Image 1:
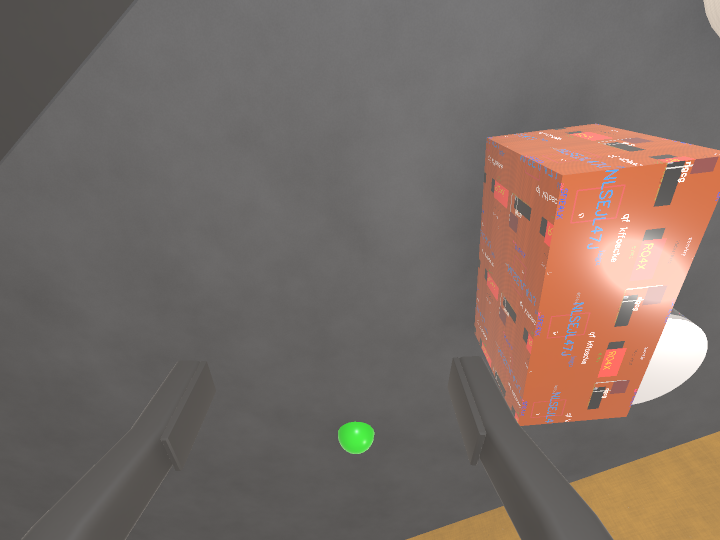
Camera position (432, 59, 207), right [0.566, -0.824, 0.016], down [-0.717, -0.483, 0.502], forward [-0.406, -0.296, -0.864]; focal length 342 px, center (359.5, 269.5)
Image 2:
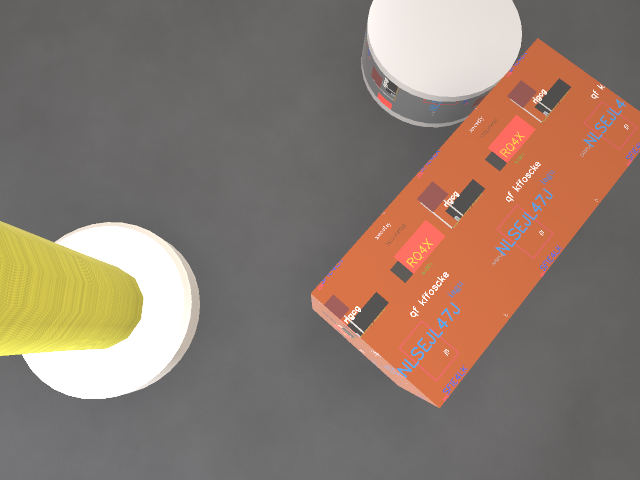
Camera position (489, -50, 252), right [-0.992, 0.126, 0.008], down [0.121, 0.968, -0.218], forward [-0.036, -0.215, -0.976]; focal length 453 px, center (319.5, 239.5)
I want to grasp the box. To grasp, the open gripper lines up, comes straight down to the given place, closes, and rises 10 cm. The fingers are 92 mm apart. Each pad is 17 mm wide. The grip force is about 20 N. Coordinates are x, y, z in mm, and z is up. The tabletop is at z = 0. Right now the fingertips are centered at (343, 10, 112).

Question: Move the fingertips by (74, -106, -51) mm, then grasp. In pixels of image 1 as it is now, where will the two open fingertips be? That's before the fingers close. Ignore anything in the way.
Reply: (497, 295) and (672, 293)

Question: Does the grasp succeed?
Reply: Yes.

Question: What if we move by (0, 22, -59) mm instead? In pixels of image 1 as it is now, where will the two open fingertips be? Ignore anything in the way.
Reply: (213, 271) and (390, 268)

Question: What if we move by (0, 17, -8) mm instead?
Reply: (179, 342) and (412, 339)
